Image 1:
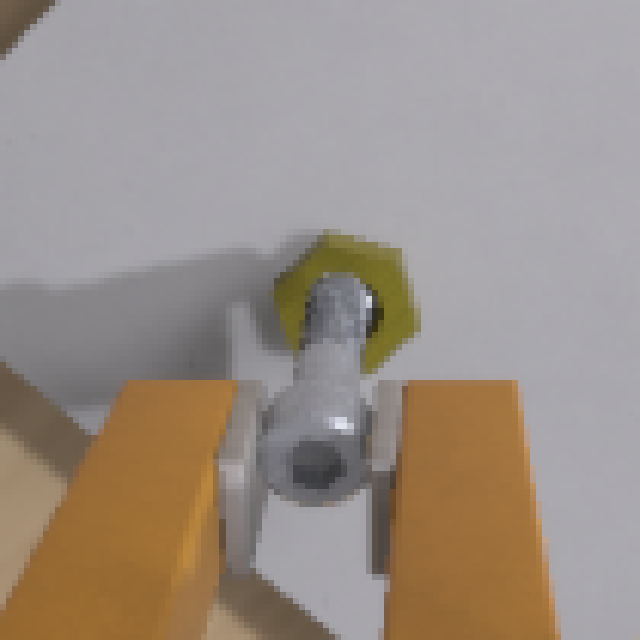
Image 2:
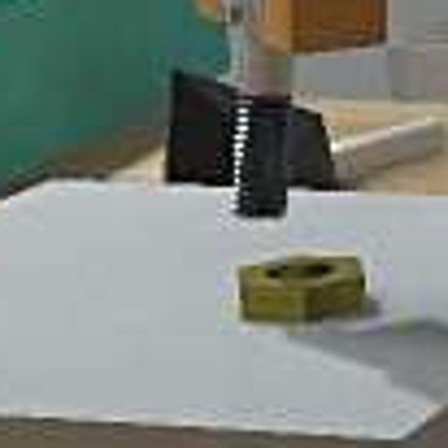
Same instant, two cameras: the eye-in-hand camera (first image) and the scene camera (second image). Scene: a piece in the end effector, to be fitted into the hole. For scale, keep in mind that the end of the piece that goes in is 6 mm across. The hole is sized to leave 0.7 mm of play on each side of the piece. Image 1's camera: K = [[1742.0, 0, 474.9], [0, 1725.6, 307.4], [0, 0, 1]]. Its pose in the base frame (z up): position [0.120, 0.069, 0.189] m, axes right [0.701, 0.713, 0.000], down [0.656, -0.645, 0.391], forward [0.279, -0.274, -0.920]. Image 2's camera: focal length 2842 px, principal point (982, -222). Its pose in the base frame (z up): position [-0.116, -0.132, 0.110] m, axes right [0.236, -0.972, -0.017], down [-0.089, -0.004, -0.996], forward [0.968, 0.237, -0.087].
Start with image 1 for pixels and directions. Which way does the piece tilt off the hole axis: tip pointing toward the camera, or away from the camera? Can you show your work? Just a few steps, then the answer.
Tip at (338, 299)
20 mm back along its center line: (322, 409)
If it were straight, that would be at (321, 391)
The difference has a component of 18.9 px away from the camera
At about 10.6 px/mm, that's 18.9 / 10.6 = 1.8 mm
Its back end leans asin(1.8 / 20) = 5° that way, so its tip points toward the camera
Answer: Toward
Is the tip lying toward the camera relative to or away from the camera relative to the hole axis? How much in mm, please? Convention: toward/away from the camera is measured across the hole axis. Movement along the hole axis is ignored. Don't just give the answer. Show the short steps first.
Image 1: tip at (338, 299), hole at (346, 312)
Image 2: tip at (259, 215), hole at (300, 271)
Let g be the gap along the axis, d the offset away from image 1's camera, and s the offset to the right in image 1
s ≈ -1.0 mm
In image 1 it looks -1.1 mm out along the axis: 0.4 g + 0.92 d + 0.01 s = -1.1
In image 2 it looks 6.2 mm out along the axis: 0.97 g + 0.03 d + 0.24 s = 6.2
Solving: g = 6.8 mm, d = -4.1 mm
Answer: 4.1 mm toward
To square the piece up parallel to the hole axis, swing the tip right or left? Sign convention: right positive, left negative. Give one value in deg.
1
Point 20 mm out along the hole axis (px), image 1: (330, 400)
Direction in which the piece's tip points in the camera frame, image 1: [0.00, -0.47, 0.88]
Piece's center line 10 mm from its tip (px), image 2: (264, 122)
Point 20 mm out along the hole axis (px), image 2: (293, 88)
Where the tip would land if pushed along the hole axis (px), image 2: (262, 277)
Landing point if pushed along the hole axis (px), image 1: (343, 272)
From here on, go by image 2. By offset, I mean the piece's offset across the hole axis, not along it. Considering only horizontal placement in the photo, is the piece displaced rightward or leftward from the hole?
It's displaced leftward.
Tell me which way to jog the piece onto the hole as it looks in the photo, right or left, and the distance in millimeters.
Right, 4.0 millimeters
